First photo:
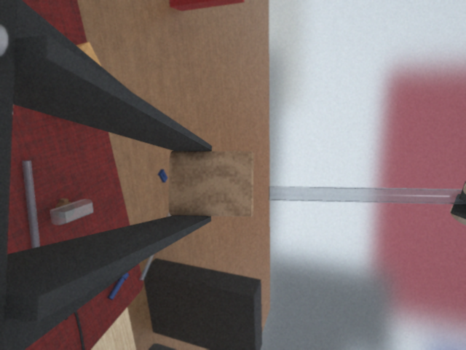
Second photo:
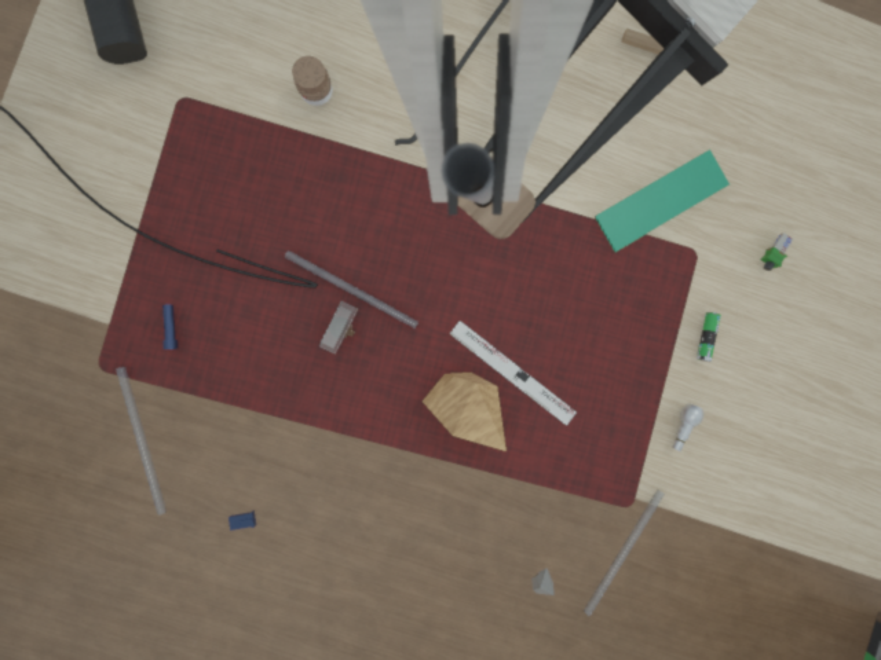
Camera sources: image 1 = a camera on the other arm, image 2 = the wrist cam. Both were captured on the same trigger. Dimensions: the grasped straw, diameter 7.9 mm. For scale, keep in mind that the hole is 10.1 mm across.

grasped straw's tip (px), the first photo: [269, 193]
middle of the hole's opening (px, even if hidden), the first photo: [252, 192]
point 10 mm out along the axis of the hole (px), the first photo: [271, 192]
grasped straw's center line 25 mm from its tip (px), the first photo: [315, 194]
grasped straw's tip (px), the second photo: [482, 194]
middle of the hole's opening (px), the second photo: [482, 196]
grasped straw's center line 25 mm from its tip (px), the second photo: [481, 193]
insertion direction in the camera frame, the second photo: [0.07, -0.26, 0.96]
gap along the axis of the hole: 8.8 mm
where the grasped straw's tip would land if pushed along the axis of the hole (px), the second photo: [482, 195]
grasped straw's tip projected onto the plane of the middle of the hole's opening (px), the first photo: [252, 192]
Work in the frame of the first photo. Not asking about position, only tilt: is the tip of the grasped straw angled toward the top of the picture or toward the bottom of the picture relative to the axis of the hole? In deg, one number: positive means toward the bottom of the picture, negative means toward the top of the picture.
0
